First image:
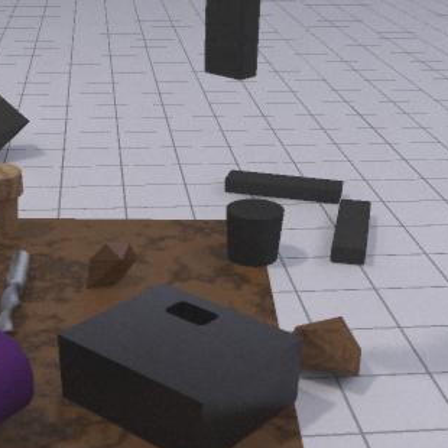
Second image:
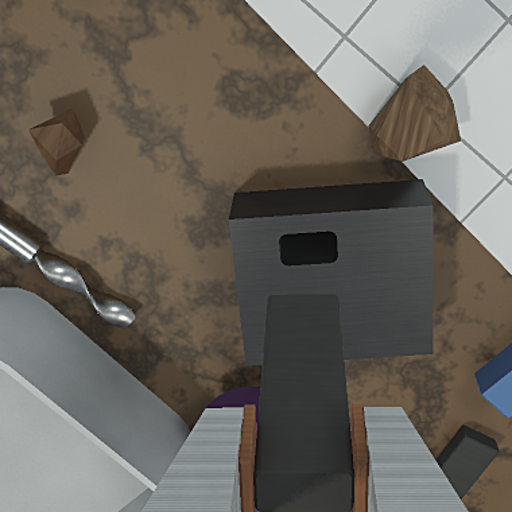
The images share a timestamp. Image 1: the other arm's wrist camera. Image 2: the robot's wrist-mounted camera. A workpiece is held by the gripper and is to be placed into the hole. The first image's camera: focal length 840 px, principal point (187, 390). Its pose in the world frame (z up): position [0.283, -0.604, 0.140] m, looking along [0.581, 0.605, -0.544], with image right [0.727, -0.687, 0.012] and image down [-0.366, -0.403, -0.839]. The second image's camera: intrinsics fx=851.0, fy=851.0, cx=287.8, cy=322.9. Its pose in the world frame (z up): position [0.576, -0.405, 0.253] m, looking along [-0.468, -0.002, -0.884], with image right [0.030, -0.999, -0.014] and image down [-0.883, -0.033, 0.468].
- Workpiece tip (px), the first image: (230, 74)
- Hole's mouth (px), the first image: (191, 313)
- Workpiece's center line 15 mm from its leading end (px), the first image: (232, 24)
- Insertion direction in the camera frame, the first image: [-0.01, 0.84, 0.54]
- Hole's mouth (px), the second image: (308, 248)
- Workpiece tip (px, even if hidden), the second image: (303, 310)
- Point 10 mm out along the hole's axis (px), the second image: (308, 261)
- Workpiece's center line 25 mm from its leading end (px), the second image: (303, 366)
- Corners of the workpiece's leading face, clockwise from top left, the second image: (269, 295), (336, 295), (336, 325), (270, 326)
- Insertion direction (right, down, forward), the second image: [0.01, -0.47, 0.88]
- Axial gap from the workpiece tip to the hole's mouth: 79.1 mm
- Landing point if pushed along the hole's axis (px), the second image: (302, 195)
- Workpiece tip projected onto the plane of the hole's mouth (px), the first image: (221, 295)

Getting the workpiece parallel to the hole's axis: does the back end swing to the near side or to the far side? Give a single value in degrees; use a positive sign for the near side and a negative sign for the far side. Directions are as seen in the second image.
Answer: 0

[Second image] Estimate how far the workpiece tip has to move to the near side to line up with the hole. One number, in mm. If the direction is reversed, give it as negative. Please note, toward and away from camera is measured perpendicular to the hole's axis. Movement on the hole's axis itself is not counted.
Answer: -18.0

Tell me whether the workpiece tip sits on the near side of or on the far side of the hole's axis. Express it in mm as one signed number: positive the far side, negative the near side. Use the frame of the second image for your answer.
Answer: -18.0

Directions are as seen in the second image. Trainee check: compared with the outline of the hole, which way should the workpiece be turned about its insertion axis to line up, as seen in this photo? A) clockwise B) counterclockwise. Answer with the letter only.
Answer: B

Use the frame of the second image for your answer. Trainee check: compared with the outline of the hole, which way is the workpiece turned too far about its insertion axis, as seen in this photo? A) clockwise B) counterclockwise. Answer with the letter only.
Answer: A

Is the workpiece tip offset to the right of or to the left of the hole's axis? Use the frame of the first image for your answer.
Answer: Right

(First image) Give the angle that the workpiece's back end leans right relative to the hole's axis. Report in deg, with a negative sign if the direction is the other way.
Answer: 0
